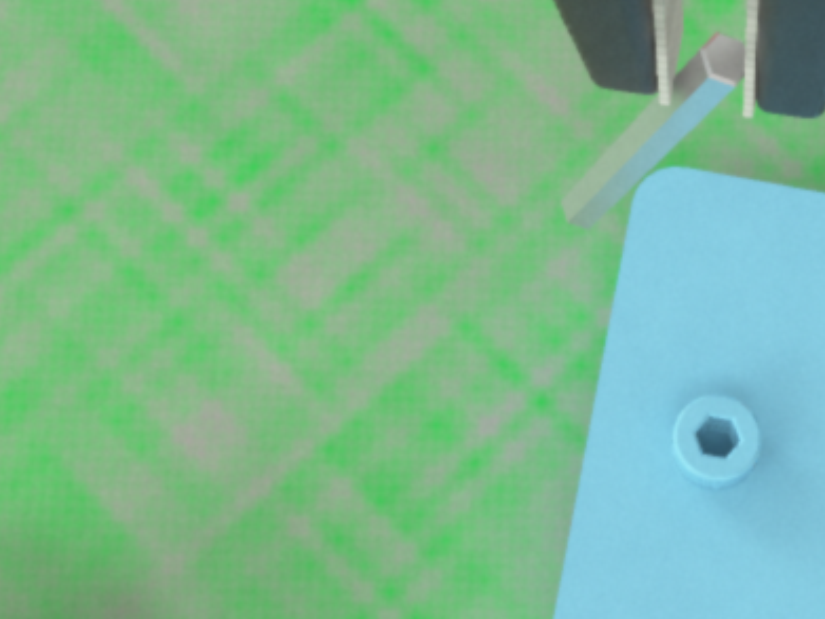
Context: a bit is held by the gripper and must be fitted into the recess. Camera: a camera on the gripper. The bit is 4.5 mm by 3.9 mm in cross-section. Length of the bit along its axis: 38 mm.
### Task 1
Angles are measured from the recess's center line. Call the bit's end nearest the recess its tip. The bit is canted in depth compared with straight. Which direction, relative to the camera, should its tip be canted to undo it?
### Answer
Toward the camera
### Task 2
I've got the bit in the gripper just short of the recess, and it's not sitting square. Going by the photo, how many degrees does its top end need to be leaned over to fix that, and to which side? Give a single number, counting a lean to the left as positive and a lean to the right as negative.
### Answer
18°
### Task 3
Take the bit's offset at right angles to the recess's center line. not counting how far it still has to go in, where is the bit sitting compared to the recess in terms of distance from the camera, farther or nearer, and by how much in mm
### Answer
farther, 18.6 mm
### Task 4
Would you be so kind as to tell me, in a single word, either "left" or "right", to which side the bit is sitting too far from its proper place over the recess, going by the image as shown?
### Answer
left
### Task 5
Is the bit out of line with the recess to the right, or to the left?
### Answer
left
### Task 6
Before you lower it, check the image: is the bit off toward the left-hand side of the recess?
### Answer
Yes
